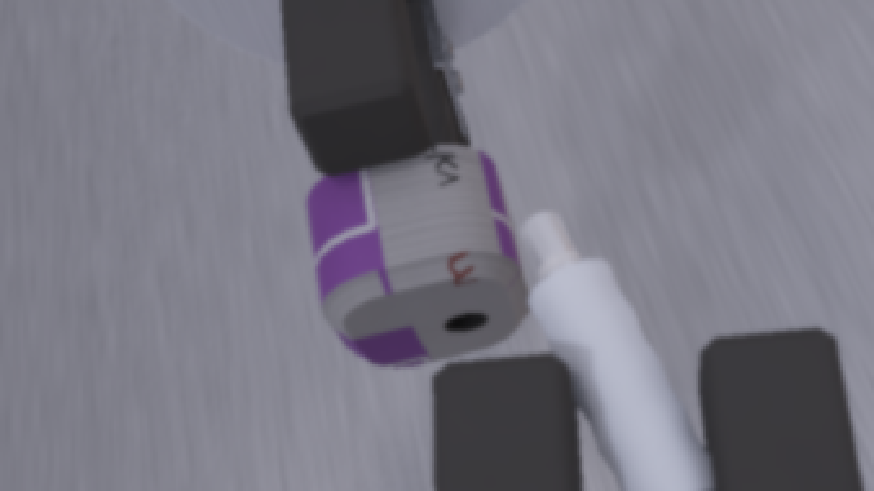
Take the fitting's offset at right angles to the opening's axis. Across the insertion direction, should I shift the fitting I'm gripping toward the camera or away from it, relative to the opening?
I should shift it away from the camera.
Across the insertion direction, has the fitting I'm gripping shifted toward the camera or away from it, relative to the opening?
It has shifted toward the camera.
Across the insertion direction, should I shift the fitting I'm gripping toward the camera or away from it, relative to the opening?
I should shift it away from the camera.
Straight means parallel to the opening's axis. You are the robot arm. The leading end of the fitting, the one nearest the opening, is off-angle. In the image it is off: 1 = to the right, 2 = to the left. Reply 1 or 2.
2
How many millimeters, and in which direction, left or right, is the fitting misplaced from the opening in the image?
10.0 mm, right
